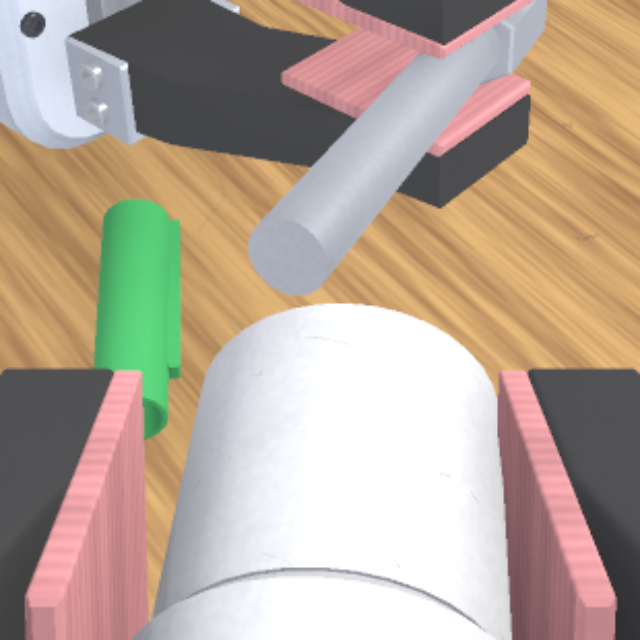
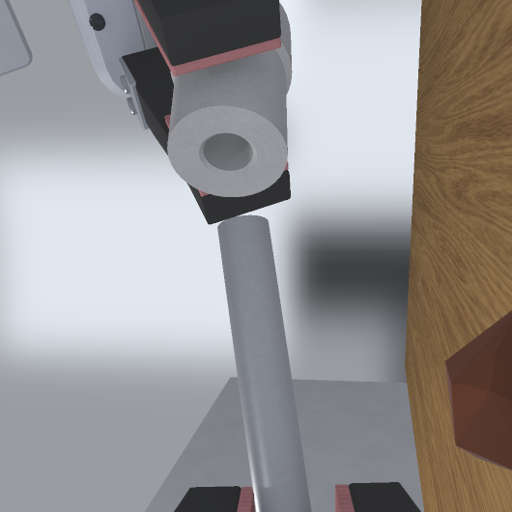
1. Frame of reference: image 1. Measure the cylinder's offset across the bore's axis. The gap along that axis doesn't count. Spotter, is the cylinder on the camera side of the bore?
No
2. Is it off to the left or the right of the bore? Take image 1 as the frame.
left
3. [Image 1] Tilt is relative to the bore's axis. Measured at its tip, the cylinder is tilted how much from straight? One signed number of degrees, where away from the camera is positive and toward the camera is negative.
-5°
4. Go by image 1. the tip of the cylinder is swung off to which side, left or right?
left
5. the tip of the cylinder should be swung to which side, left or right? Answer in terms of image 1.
right
